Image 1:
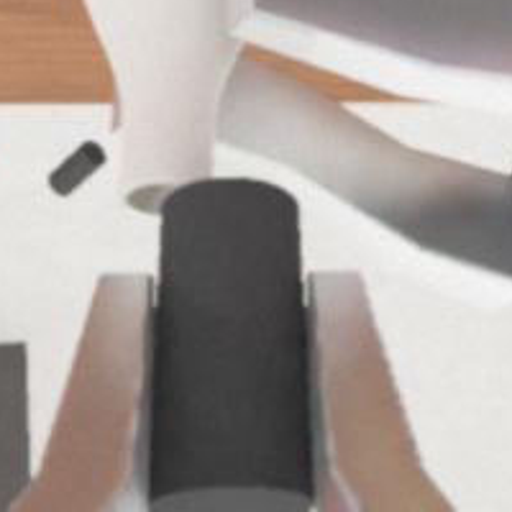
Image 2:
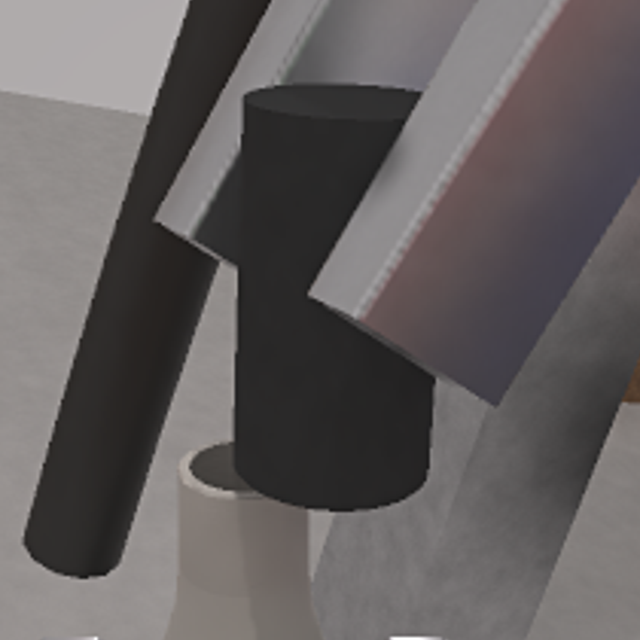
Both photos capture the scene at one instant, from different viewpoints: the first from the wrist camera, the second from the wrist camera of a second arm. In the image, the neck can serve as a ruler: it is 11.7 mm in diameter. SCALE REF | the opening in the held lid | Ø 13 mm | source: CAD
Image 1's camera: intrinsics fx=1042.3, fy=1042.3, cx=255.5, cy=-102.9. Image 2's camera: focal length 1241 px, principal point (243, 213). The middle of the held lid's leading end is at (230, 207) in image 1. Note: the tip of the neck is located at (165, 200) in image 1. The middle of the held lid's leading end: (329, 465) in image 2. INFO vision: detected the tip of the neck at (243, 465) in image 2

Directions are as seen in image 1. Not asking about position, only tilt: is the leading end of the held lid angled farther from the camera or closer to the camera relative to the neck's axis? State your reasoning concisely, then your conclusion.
If it were straight, the held lid would be seen about 67° from end-on
It's seen about 65° from end-on
Its back end leans 67 - 65 = 2° closer to the camera, so its leading end points farther from the camera
So: farther
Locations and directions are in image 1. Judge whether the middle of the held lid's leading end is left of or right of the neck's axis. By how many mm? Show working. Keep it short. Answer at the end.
Leading end at (230, 207), neck at (165, 200)
Gap along the axis ≈ 2.4 mm
Pushed straight on, it lands at (230, 188)
Its miss has a component of 64.7 px right
Scale that way ≈ 8.31 px/mm
Offset = 64.7 / 8.31 = 7.8 mm
So: right, 7.8 mm
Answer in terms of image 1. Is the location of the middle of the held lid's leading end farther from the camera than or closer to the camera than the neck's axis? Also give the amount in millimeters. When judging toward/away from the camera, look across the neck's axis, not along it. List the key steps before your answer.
Image 1: leading end at (230, 207), neck at (165, 200)
Image 2: leading end at (329, 465), neck at (243, 465)
Let g be the gap along the axis, d the offset away from image 1's camera, and s the offset to the right in image 1
s ≈ 7.8 mm
In image 1 it looks 0.6 mm out along the axis: 0.92 g + 0.4 d - 0.01 s = 0.6
In image 2 it looks 7.3 mm across the axis (right is positive): -0.86 d + 0.51 s = 7.3
Solving: g = 2.4 mm, d = -3.9 mm
So: closer, 3.9 mm
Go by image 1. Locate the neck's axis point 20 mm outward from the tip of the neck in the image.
(157, 375)
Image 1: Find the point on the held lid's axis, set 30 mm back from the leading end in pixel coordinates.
(231, 494)
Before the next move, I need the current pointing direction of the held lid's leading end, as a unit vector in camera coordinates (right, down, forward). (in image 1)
[-0.02, -0.75, 0.66]
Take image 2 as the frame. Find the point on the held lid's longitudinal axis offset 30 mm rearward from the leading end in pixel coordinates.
(347, 114)
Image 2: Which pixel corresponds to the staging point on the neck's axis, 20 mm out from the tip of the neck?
(243, 249)
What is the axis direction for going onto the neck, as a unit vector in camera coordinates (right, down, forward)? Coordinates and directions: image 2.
[0.00, 0.96, 0.27]
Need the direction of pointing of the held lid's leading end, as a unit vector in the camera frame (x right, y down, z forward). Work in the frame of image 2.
[-0.03, 0.97, 0.26]
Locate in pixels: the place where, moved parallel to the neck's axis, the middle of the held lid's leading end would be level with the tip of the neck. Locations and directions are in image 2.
(329, 491)
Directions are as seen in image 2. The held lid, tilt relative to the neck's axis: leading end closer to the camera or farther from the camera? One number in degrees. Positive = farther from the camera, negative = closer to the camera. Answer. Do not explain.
-1
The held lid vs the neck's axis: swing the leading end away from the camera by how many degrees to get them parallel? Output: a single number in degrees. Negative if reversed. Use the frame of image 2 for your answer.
1
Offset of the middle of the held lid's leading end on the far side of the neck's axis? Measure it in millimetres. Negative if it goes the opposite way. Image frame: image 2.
-4.5
